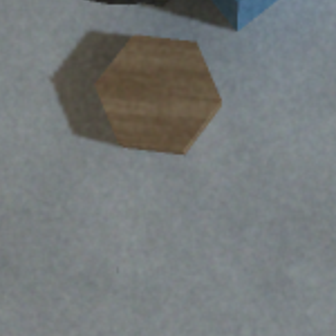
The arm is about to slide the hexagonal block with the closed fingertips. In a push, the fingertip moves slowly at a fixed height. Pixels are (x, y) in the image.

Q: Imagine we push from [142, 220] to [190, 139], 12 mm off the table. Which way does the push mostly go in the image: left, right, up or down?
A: up

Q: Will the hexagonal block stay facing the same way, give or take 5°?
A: No.
